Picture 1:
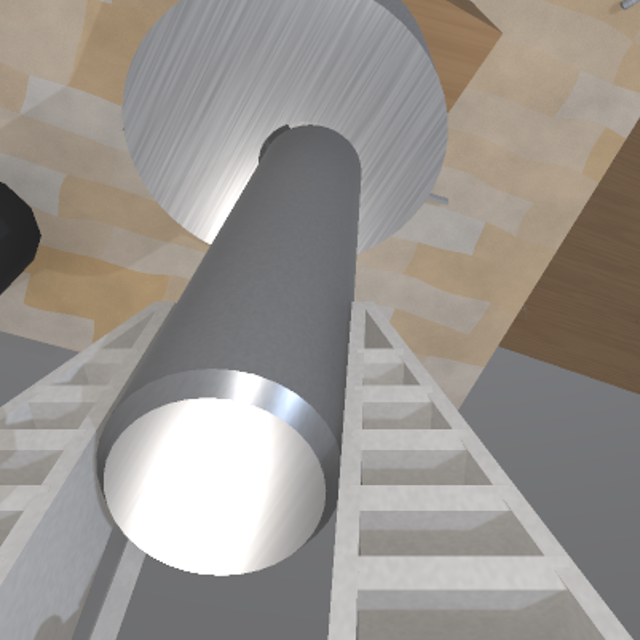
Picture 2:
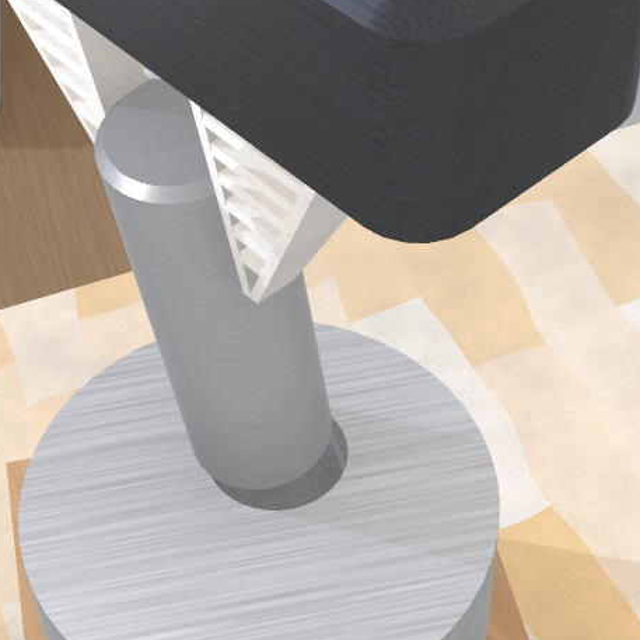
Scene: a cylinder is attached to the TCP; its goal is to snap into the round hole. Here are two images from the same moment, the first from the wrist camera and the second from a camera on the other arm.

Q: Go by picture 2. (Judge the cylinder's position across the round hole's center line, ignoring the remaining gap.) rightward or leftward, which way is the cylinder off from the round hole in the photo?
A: leftward
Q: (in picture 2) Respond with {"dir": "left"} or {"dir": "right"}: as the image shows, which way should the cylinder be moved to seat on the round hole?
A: {"dir": "right"}
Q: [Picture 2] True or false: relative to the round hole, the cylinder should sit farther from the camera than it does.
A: False
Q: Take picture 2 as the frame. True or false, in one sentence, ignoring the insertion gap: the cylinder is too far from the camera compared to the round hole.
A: True, it is too far from the camera.
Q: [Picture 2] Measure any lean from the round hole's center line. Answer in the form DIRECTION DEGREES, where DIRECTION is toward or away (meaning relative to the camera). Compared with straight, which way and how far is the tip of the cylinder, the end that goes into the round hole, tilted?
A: away 4
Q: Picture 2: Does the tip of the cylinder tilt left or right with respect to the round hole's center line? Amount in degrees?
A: Right, 6 degrees
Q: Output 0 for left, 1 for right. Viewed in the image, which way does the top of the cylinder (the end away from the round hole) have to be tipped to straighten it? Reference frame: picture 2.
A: 1
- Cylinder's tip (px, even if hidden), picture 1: [312, 169]
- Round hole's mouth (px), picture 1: [306, 164]
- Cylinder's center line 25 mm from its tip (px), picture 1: [300, 209]
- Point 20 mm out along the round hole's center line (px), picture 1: [296, 201]
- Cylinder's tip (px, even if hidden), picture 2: [262, 433]
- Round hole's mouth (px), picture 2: [276, 452]
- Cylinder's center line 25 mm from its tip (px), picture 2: [244, 365]
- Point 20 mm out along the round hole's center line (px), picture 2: [272, 393]
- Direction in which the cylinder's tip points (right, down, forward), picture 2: [0.16, 0.57, 0.80]
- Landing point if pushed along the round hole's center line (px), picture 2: [263, 448]
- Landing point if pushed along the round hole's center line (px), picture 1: [314, 160]
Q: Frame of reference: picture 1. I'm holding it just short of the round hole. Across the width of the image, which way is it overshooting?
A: To the right.
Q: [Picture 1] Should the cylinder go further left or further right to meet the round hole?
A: left
